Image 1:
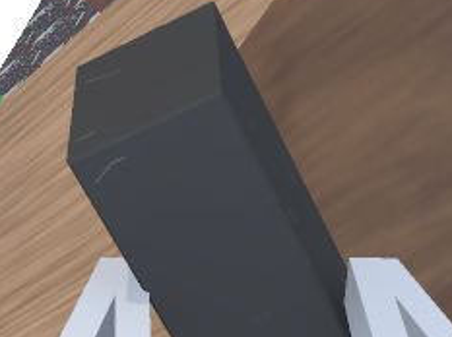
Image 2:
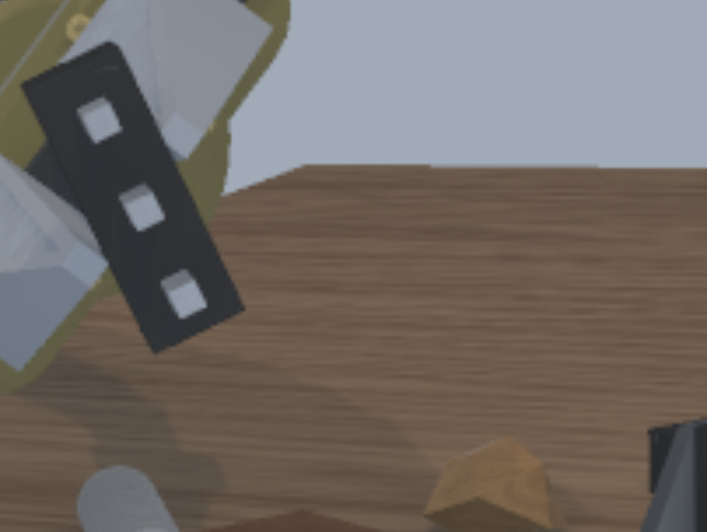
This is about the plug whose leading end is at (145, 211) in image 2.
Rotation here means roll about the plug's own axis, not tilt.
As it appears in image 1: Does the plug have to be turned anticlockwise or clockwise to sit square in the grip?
Clockwise
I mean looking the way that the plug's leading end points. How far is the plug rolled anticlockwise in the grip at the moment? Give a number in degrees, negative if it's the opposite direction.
28
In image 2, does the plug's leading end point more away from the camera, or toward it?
Toward
